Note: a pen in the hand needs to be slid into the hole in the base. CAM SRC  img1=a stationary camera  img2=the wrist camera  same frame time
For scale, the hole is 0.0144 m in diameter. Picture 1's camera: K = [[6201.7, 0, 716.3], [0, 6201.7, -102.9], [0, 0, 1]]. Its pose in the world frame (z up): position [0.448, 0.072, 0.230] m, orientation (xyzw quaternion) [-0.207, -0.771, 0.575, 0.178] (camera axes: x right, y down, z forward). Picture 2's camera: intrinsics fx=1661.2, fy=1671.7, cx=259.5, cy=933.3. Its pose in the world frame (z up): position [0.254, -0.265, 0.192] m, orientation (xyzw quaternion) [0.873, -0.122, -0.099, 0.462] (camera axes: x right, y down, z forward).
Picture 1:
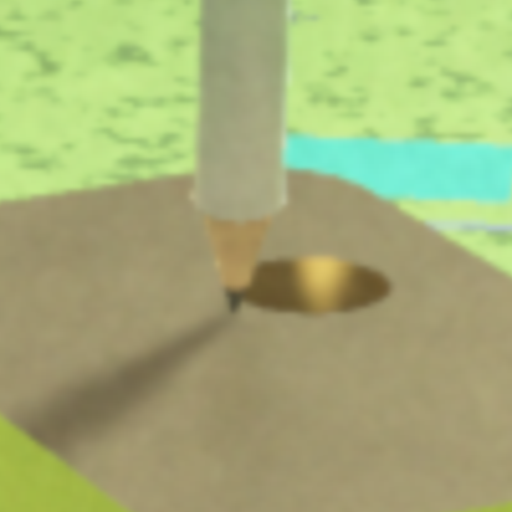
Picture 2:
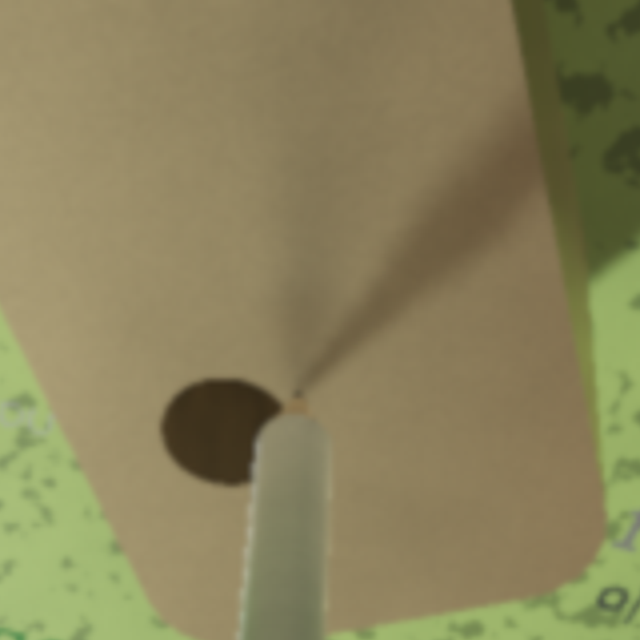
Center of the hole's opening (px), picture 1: [309, 285]
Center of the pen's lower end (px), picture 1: [234, 309]
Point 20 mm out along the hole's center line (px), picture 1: [313, 64]
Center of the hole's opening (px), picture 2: [227, 433]
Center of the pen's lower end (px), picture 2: [298, 394]
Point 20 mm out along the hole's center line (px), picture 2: [213, 566]
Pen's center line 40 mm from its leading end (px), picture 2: [282, 630]
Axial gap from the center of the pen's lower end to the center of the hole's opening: 0 mm
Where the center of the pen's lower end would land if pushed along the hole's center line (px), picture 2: [298, 393]
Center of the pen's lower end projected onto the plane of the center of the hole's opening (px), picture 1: [234, 311]
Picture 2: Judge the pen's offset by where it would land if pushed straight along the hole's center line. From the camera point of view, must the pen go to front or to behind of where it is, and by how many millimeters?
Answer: To behind, 6 mm
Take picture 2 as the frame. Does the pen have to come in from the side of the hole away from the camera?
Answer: No
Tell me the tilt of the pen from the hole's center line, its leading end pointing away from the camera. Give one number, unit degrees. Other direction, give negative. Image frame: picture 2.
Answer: 9
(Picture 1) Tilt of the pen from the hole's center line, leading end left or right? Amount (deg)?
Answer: Left, 1°
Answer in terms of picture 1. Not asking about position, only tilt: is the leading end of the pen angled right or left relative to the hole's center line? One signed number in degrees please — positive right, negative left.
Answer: -1
